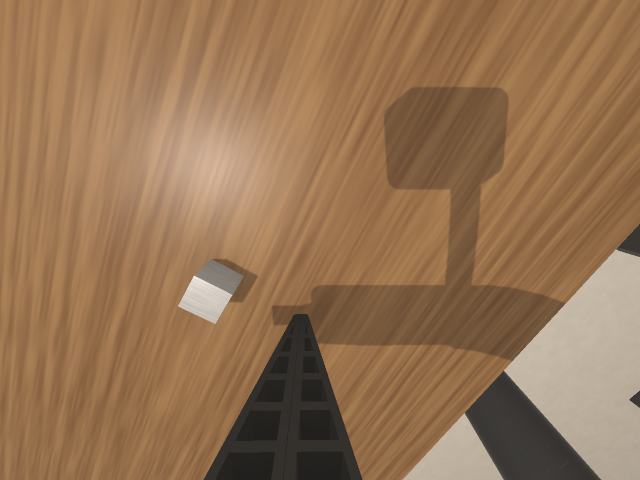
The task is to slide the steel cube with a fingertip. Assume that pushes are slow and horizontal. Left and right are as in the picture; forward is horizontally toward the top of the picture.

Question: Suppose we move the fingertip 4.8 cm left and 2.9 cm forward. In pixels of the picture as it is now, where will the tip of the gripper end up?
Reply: (215, 280)

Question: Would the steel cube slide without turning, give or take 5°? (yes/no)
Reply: no
